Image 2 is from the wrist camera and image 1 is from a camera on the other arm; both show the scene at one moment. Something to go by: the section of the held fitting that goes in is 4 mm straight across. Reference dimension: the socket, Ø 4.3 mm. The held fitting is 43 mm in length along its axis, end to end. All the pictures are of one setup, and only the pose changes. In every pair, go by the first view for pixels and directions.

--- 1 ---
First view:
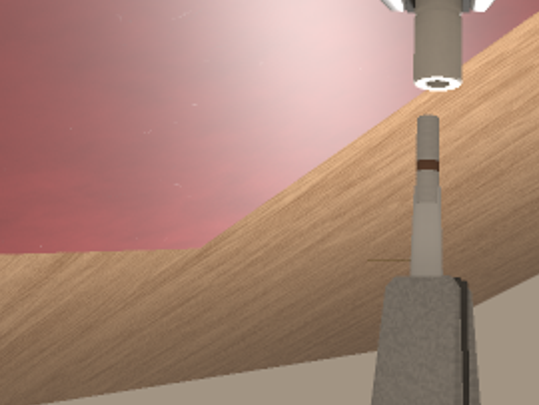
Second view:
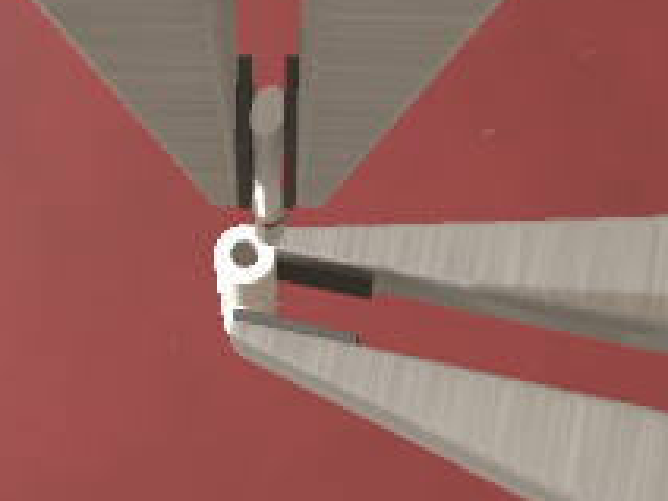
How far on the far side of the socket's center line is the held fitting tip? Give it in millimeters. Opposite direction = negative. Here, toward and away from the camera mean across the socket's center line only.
-3
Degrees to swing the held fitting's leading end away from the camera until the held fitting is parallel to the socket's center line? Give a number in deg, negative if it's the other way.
0
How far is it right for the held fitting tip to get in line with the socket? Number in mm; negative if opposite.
+2
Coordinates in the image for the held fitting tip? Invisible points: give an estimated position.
(428, 117)
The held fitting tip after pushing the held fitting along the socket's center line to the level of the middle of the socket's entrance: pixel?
(428, 78)

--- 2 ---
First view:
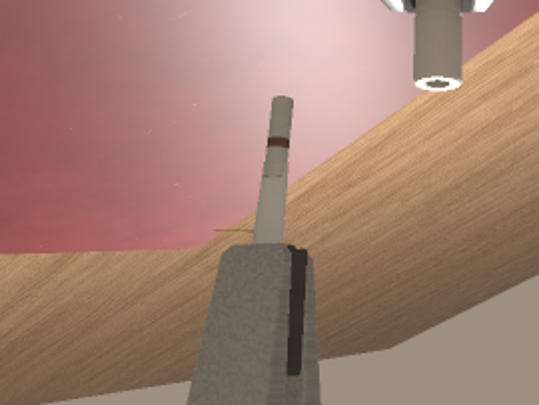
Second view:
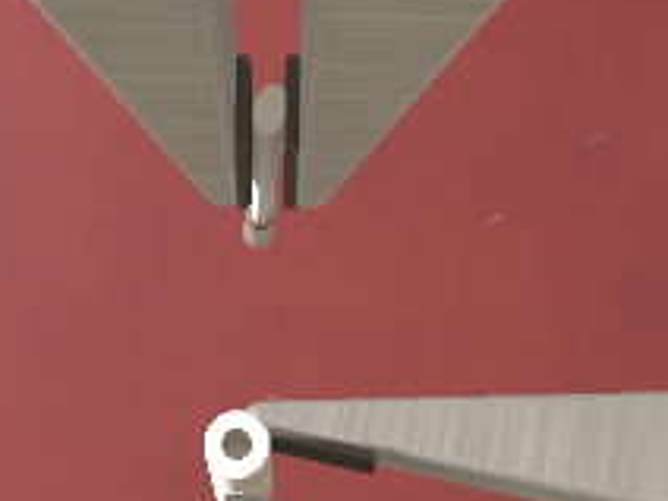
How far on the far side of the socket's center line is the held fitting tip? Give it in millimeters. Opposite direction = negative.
+7
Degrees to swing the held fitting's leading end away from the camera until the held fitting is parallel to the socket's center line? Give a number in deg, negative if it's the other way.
-2
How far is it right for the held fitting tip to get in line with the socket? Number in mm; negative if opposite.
+29
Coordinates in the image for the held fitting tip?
(283, 99)
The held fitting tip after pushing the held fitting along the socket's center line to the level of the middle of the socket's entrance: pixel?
(283, 90)

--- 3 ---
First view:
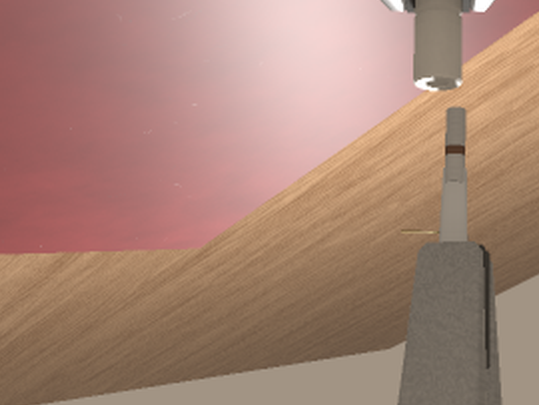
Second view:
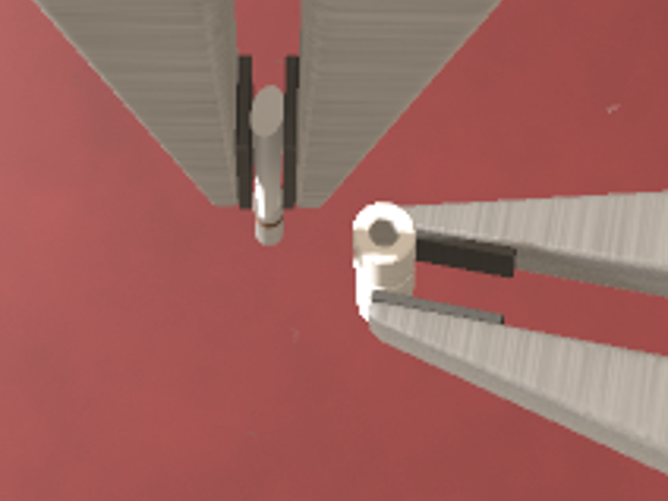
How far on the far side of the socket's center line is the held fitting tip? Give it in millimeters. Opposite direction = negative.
+16
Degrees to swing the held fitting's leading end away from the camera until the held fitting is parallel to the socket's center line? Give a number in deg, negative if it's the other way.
-4
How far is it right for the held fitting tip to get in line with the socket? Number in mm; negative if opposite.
-4
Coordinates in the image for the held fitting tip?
(456, 110)
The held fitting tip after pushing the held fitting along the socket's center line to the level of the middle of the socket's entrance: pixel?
(456, 108)

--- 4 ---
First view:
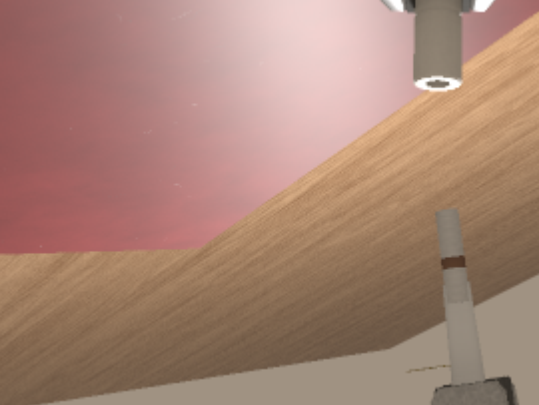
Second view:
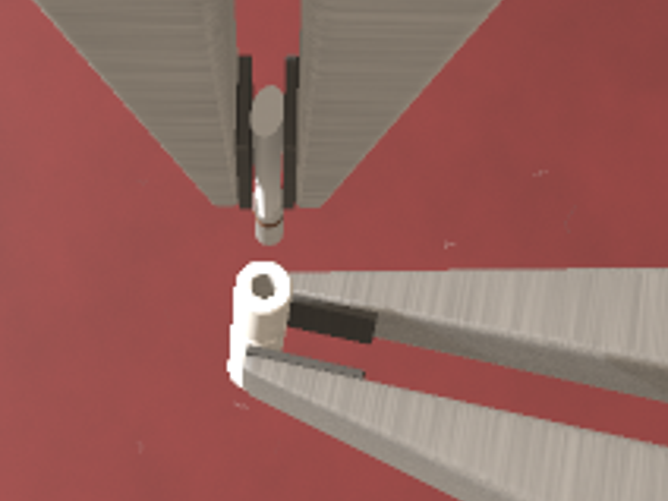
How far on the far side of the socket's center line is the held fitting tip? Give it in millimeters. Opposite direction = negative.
0
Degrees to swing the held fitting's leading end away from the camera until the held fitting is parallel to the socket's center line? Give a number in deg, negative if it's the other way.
+2
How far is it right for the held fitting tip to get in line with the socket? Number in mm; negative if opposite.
-2
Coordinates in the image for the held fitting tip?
(446, 210)
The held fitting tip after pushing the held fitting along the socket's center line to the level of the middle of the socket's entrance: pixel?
(447, 84)

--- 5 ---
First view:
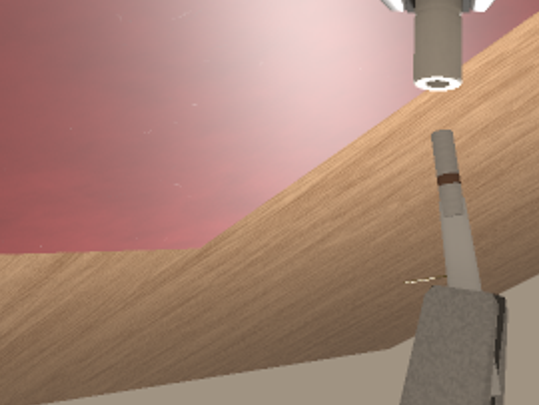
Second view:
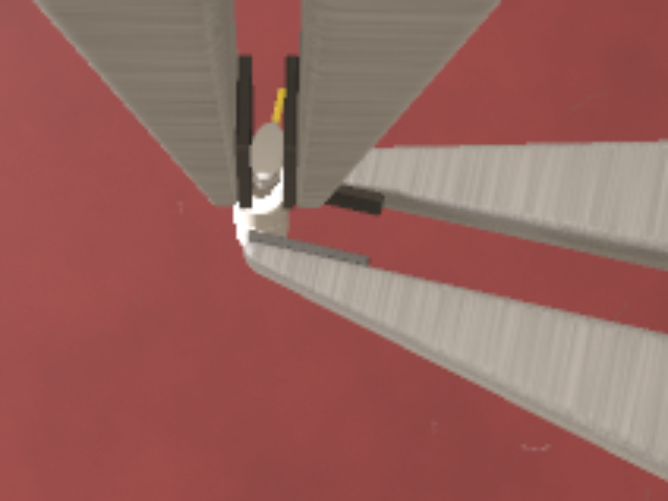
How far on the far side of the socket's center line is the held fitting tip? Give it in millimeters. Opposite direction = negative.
-1
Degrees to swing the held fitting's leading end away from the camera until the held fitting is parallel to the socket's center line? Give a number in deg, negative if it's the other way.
-2
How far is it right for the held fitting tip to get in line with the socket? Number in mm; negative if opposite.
-1
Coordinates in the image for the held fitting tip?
(441, 132)
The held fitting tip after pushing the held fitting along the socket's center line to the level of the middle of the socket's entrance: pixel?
(442, 82)
